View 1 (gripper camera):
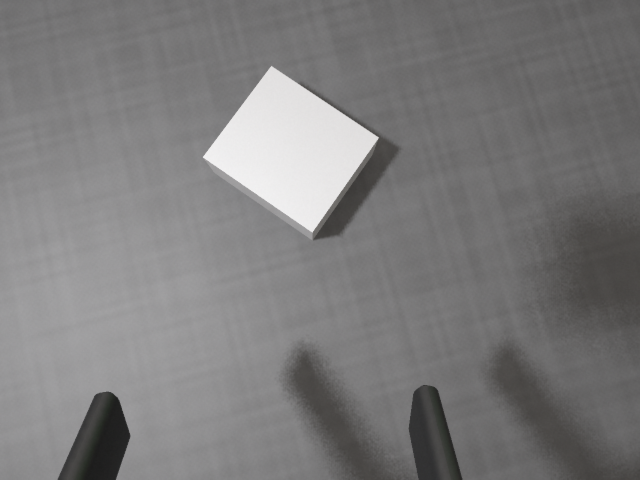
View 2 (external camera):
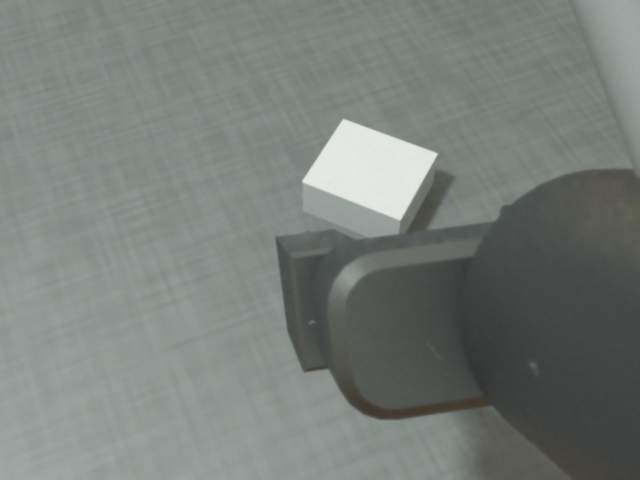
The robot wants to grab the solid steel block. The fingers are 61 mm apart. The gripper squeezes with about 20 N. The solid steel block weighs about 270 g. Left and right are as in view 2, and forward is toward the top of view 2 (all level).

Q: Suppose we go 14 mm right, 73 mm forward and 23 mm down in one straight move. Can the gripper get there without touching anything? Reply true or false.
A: true
